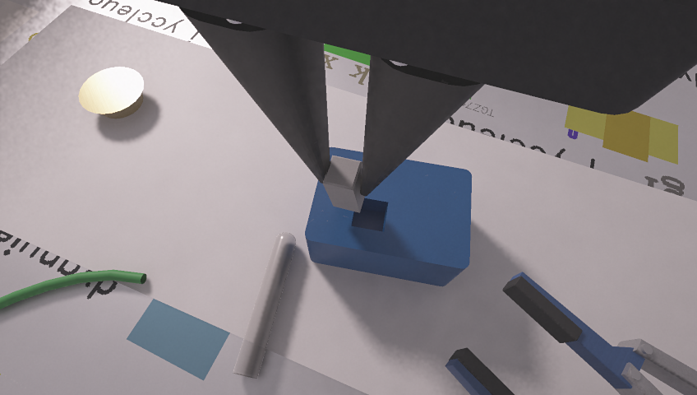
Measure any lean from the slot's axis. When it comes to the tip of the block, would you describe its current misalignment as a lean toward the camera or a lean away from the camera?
Away

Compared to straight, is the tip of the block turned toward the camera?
No

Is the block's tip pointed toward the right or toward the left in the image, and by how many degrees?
Toward the right, 8°

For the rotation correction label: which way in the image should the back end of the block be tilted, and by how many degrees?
Right, 8°

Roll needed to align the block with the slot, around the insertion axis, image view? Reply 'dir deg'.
ccw 7

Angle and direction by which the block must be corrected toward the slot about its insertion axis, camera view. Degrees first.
7° counterclockwise

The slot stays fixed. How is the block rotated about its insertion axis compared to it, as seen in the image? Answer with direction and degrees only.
clockwise 7 degrees

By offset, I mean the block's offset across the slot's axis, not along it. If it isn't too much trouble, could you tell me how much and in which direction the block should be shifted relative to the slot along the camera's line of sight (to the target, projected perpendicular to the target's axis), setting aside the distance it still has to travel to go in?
4.1 mm toward the camera

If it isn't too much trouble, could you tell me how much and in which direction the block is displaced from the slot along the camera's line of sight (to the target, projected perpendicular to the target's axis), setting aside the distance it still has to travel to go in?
4.1 mm away from the camera

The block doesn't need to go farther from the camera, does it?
No, it doesn't.

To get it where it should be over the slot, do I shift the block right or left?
right

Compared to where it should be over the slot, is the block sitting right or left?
left
